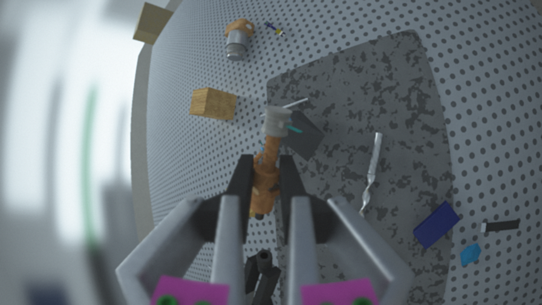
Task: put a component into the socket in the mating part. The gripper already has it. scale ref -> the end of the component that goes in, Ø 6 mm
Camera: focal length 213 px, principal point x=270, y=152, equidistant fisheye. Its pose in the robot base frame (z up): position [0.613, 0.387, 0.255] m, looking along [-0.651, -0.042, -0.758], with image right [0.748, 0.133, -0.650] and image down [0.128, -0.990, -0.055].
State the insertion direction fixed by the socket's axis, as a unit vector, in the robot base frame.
[-0.20, -0.88, -0.44]
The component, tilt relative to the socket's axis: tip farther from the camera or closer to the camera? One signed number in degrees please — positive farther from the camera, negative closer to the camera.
-4
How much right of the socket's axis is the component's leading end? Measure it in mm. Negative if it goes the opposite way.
-1.5
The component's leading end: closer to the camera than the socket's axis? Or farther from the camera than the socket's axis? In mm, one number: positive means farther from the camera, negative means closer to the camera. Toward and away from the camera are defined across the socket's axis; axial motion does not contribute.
-0.5
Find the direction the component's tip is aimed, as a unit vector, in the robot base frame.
[-0.27, -0.93, -0.26]
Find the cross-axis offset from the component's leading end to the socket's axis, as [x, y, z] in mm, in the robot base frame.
[0.7, 0.5, -1.3]
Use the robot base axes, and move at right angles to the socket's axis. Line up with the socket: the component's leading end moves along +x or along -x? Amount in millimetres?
0.7 mm +x
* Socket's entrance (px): x=264, y=255
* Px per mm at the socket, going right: 1.2
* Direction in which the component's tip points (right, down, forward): [-0.16, 0.90, 0.41]
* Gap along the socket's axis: 47.9 mm
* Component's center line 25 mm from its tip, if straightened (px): x=256, y=188
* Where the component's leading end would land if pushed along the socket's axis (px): x=262, y=256
